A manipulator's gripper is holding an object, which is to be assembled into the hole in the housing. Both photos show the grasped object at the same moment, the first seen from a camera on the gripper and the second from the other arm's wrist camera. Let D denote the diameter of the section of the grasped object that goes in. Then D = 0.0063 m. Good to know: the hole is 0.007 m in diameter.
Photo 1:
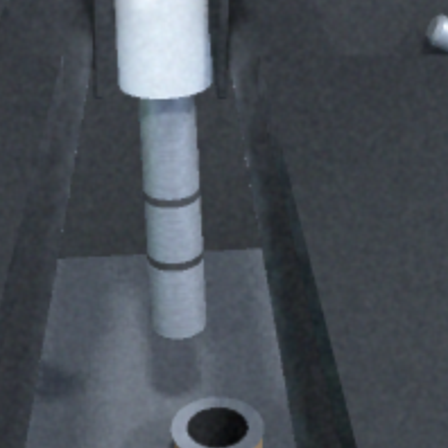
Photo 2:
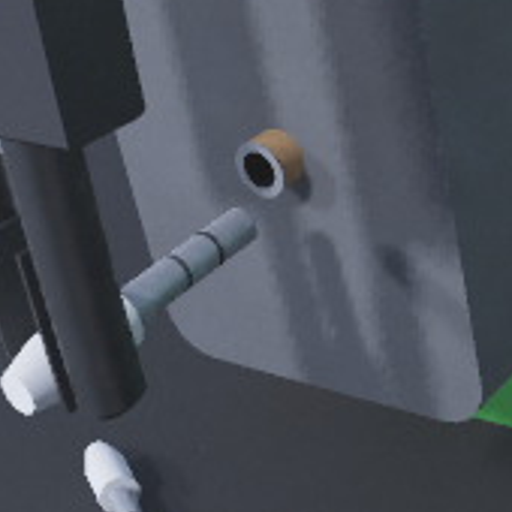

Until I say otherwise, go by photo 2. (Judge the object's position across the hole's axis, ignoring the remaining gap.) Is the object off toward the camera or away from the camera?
toward the camera

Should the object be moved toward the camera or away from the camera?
away from the camera

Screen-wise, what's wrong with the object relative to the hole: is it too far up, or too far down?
It's too far down on the screen.

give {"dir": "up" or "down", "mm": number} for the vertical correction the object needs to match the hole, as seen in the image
{"dir": "up", "mm": 5.8}

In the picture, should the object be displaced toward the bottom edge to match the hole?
No
